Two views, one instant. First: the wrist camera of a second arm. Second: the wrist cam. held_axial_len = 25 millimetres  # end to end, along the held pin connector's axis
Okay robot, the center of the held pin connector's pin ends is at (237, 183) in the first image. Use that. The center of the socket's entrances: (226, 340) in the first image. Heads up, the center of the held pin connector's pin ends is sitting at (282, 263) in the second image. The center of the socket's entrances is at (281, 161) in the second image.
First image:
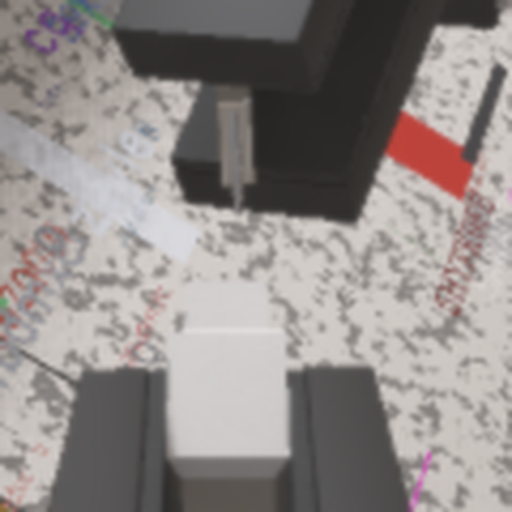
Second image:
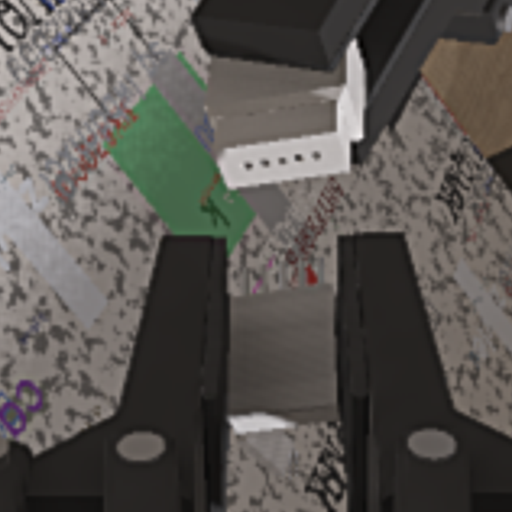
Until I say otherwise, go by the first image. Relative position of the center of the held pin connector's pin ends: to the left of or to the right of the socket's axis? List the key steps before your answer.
Tip at (237, 183), socket at (226, 340)
Gap along the axis ≈ 20.9 mm
Pushed straight in, it lands at (239, 329)
Its miss has a component of 13.3 px to the right
Scale that way ≈ 9.73 px/mm
Offset = 13.3 / 9.73 = 1.4 mm
=> Right
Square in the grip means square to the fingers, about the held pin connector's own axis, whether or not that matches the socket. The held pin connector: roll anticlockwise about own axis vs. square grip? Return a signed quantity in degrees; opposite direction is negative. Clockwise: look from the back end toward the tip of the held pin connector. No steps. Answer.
12
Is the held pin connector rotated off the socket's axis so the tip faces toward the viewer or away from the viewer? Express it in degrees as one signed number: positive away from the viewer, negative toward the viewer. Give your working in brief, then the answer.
Tip at (237, 183)
10 mm back along its center line: (234, 116)
If it were straight, that would be at (236, 120)
The difference has a component of 4.0 px toward the viewer
At about 6.44 px/mm, that's 4.0 / 6.44 = 0.6 mm
Its back end leans asin(0.6 / 10) = 3° that way, so its tip points away from the viewer
=> 3
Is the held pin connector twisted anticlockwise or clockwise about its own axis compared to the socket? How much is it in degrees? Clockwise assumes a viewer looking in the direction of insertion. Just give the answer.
2° clockwise
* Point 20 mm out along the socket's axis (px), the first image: (225, 200)
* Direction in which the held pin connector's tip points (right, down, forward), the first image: [0.01, 0.79, -0.61]
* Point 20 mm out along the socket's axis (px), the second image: (273, 266)
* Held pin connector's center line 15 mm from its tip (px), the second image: (284, 354)
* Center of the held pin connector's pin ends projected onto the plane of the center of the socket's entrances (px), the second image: (290, 153)
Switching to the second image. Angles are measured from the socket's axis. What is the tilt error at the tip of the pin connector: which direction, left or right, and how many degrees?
Left, 4°
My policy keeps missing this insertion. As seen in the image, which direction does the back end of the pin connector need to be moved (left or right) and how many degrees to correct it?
Left, 4 degrees
